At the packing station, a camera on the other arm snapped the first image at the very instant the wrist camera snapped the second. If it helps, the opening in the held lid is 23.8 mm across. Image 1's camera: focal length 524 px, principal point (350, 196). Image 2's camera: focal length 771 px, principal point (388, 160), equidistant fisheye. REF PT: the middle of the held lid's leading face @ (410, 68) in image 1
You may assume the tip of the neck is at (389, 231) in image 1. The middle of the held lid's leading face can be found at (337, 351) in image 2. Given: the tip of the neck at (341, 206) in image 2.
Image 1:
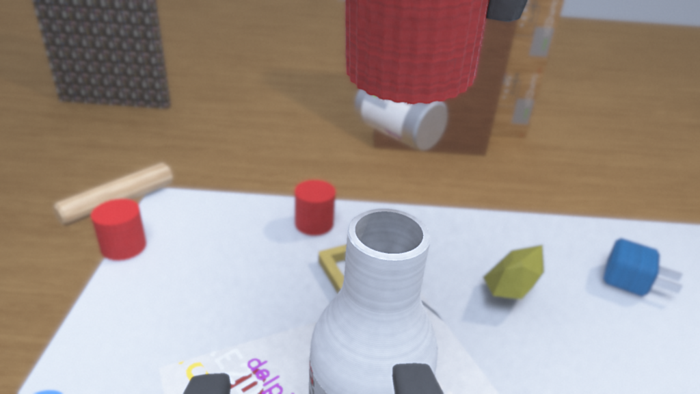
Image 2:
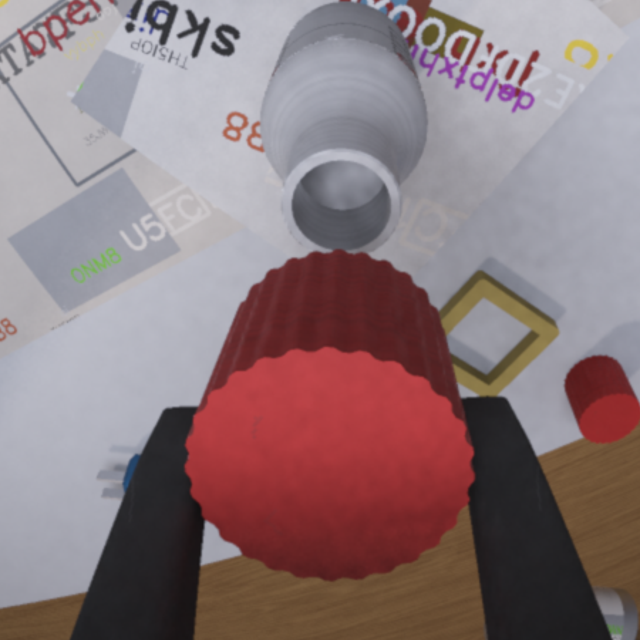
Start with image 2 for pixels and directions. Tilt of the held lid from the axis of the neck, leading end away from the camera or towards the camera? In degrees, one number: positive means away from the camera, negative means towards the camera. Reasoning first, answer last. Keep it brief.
If it were straight, the held lid would be seen about 36° from end-on
It's seen about 26° from end-on
Its back end leans 36 - 26 = 10° towards the camera, so its leading end points away from the camera
So: +10

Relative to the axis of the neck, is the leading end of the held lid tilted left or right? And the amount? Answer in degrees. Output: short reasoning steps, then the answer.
Leading end at (337, 351)
20 mm back along its center line: (332, 430)
If it were straight, that would be at (336, 455)
The difference has a component of 4.3 px left
At about 9.15 px/mm, that's 4.3 / 9.15 = 0.5 mm
Its back end leans asin(0.5 / 20) = 1° that way, so its leading end points right
So: 1° right

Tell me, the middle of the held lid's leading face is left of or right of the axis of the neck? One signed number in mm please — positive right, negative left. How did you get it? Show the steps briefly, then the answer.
Leading end at (337, 351), neck at (341, 206)
Gap along the axis ≈ 45.7 mm
Pushed straight on, it lands at (341, 206)
Its miss has a component of 0.0 px left
Scale that way ≈ 5.42 px/mm
Offset = 0.0 / 5.42 = 0.0 mm
So: 0.0

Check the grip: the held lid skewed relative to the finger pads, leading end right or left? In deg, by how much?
1° right
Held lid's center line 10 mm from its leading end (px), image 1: (414, 25)
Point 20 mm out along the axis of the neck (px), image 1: (397, 167)
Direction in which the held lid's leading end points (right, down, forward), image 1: [0.00, 0.73, 0.69]
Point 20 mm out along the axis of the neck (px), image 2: (340, 258)
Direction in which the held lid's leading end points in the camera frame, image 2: [-0.03, -0.20, 0.98]
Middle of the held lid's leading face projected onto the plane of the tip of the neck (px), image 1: (389, 231)
